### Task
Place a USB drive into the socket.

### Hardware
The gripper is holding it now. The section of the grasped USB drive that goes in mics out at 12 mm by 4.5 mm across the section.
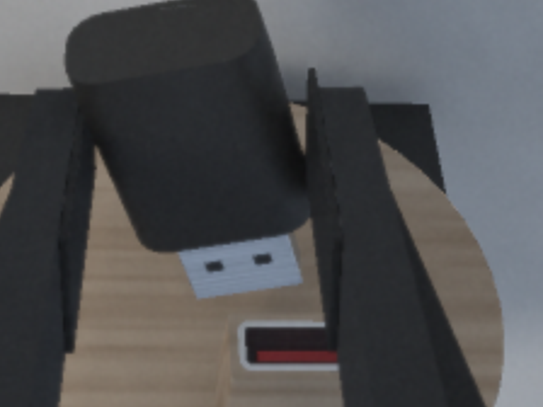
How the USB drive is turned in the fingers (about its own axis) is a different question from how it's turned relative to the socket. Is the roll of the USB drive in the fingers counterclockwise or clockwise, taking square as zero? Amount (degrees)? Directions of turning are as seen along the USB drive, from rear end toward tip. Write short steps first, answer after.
Across its tip, its midline runs from [195, 283] to [301, 267]
Square in the fingers, that would run from [195, 283] to [302, 268]
So it's rolled about 1° counterclockwise
So: Counterclockwise, 1 deg

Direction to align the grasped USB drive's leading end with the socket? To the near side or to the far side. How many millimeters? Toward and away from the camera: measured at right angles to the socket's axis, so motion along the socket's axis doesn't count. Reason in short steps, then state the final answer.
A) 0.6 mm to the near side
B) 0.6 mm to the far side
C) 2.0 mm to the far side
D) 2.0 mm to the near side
Tip at [248, 275], socket at [298, 346]
Gap along the axis ≈ 14.7 mm
Pushed straight in, it lands at [234, 345]
Its miss has a component of 14.4 px to the near side
Scale that way ≈ 7.23 px/mm
Offset = 14.4 / 7.23 = 2.0 mm
So: C

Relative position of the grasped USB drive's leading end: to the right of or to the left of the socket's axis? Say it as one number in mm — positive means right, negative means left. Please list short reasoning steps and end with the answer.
Tip at [248, 275], socket at [298, 346]
Gap along the axis ≈ 14.7 mm
Pushed straight in, it lands at [234, 345]
Its miss has a component of 62.2 px left
Scale that way ≈ 8.46 px/mm
Offset = 62.2 / 8.46 = 7.4 mm
So: -7.4

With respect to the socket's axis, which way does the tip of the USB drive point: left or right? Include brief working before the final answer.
Tip at [248, 275]
30 mm back along its center line: [184, 98]
If it were straight, that would be at [284, 99]
The difference has a component of 98.0 px left
At about 10.47 px/mm, that's 98.0 / 10.47 = 9.4 mm
Its rear end leans asin(9.4 / 30) = 18° that way, so its tip points right
So: Right

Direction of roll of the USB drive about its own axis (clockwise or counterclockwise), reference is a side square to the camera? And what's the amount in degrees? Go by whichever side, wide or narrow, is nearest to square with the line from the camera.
Clockwise, 14 deg

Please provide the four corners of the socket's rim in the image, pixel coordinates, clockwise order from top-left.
[243, 326], [348, 327], [353, 365], [246, 364]

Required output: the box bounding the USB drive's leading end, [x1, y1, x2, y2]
[195, 251, 303, 300]

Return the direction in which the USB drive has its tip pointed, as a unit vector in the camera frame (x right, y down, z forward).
[0.23, 0.65, 0.72]

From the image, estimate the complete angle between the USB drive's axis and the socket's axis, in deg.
18 deg
